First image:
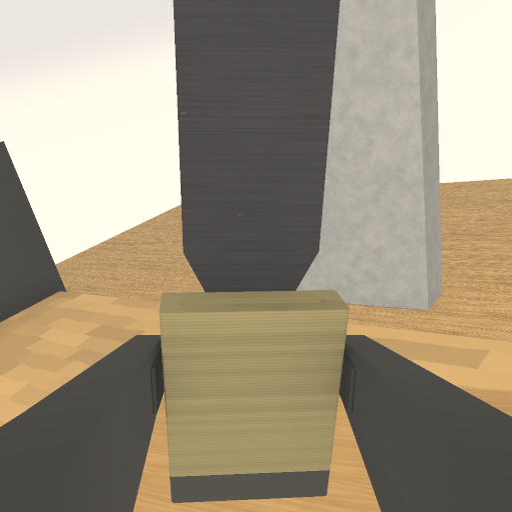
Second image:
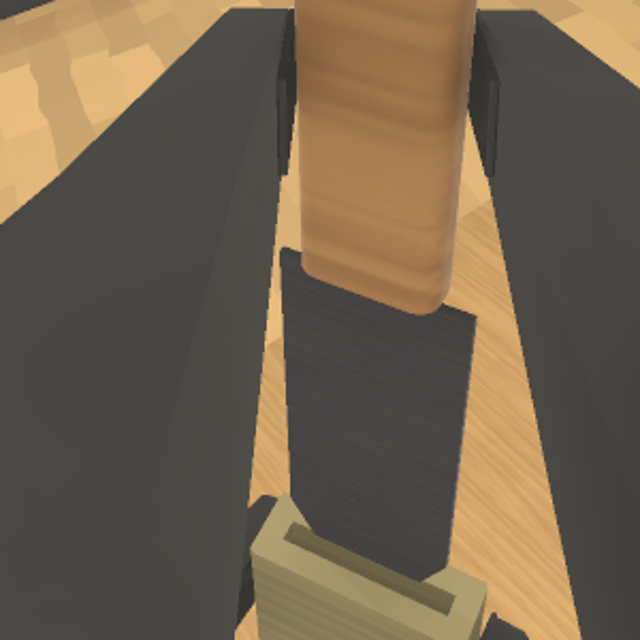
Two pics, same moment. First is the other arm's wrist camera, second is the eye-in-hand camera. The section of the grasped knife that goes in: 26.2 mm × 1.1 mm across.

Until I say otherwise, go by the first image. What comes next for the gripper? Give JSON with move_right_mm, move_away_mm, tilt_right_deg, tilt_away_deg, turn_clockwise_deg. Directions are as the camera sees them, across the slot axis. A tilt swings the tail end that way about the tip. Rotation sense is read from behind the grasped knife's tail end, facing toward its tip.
{"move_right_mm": 0.5, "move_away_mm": -0.5, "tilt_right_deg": 0, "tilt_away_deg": 0, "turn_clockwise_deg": 0}
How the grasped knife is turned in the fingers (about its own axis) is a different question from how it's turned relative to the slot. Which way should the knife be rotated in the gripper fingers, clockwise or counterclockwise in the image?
Counterclockwise
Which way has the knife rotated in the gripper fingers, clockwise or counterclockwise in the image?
Clockwise
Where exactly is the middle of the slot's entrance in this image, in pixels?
(252, 300)
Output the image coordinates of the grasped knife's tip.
(250, 291)
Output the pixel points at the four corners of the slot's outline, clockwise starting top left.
(181, 299), (320, 296), (324, 302), (180, 305)
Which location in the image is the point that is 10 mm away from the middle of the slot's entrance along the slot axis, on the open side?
(254, 251)
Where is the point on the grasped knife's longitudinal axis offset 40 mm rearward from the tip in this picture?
(255, 56)
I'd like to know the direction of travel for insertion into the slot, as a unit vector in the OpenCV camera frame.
[-0.01, 0.89, 0.46]
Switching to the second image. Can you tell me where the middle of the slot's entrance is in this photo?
(367, 566)
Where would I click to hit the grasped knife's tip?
(366, 556)
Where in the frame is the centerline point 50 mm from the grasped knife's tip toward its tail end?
(373, 352)
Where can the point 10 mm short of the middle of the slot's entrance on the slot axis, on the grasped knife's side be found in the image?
(368, 532)
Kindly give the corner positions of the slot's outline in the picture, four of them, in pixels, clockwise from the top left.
(293, 520), (456, 595), (447, 616), (282, 539)
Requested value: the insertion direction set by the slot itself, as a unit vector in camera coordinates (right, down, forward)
[-0.01, 0.80, 0.60]
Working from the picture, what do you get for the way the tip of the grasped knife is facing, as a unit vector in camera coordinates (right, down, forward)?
[-0.01, 0.80, 0.60]
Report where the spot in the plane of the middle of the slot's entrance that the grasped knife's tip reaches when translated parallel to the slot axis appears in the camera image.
(366, 562)
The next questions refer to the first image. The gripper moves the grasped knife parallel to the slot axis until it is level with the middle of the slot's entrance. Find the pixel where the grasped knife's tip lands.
(250, 299)
